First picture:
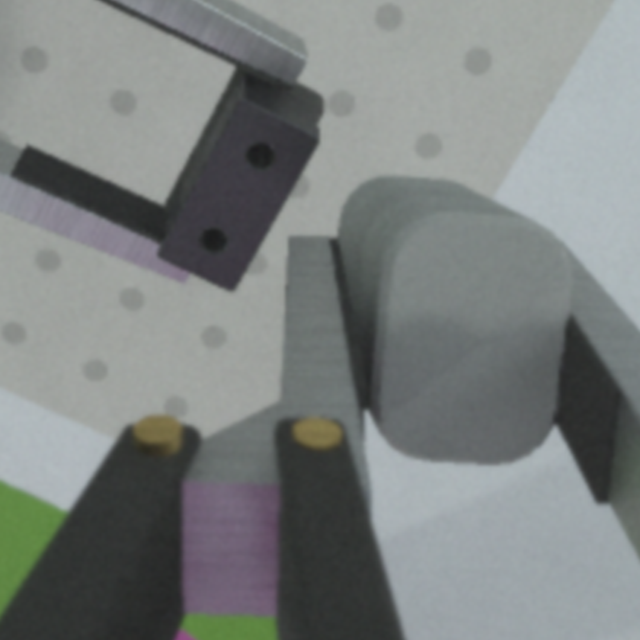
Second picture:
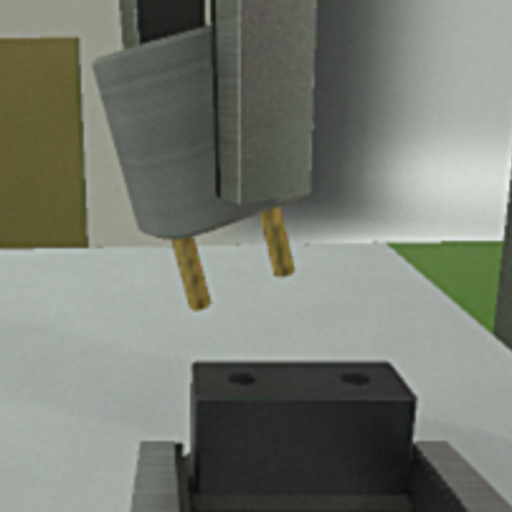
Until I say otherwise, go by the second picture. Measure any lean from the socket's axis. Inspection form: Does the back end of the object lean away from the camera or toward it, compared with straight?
The back end leans 3° toward the camera.
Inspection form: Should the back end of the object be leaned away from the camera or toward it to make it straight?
The back end should be leaned 3° away from the camera.
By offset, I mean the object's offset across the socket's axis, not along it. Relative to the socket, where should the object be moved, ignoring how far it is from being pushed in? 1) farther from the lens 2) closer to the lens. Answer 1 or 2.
2
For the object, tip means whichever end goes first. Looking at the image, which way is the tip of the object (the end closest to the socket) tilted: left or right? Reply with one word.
right
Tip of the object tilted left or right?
Right
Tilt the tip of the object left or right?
Left
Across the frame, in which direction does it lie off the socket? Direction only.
left
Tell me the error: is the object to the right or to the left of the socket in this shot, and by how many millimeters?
To the left, 10.6 millimeters
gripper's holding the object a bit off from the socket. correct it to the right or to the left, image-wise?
to the right
